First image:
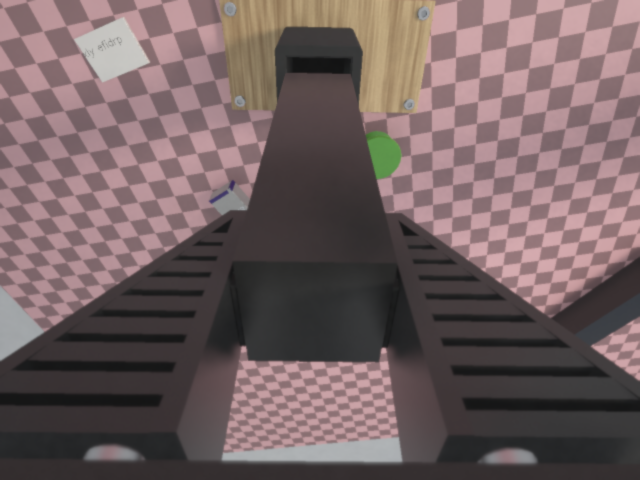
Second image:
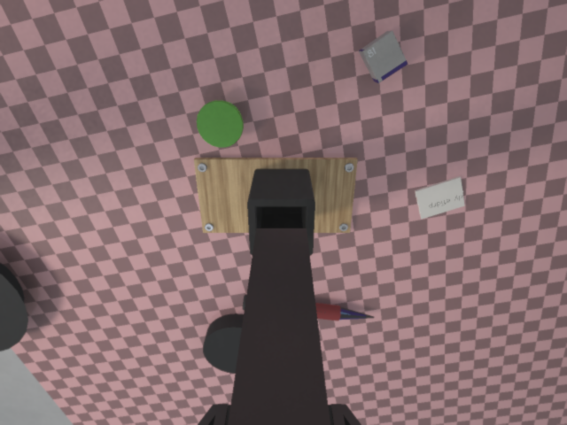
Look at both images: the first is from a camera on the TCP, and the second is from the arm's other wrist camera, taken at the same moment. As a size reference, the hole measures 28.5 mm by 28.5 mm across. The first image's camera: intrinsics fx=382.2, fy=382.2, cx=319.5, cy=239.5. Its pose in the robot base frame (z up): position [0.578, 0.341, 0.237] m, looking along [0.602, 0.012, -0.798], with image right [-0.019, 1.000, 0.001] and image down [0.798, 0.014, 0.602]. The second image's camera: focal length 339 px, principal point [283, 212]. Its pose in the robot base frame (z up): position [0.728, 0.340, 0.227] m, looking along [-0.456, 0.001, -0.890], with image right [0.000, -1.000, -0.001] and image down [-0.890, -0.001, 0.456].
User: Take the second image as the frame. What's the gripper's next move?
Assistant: It's lined up and straight, so slide it straight in.
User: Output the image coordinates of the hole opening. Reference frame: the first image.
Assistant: [318, 91]
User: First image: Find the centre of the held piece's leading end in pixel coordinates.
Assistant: [317, 106]
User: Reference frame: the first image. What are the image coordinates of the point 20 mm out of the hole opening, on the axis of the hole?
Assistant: [318, 105]
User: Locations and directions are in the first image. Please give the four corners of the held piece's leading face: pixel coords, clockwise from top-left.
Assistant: [285, 72], [350, 74], [346, 136], [287, 135]
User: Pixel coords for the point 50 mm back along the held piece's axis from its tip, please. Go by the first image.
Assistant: [316, 158]
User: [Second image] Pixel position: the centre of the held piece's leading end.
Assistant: [281, 249]
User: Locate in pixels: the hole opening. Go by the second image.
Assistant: [281, 229]
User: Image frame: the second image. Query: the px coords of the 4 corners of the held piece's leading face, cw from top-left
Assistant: [256, 228], [306, 228], [305, 269], [257, 269]
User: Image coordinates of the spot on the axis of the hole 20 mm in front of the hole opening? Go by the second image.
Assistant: [281, 247]
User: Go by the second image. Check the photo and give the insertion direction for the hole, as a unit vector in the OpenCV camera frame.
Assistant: [0.00, -0.46, 0.89]
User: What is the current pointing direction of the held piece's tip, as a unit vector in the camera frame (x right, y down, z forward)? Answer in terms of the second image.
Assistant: [0.00, -0.45, 0.89]
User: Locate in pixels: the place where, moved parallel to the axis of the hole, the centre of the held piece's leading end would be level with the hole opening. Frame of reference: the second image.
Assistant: [281, 229]
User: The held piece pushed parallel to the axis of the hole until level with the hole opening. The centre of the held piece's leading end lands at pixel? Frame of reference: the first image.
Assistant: [317, 91]
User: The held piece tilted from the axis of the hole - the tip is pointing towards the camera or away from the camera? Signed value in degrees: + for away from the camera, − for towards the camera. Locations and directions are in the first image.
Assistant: 0
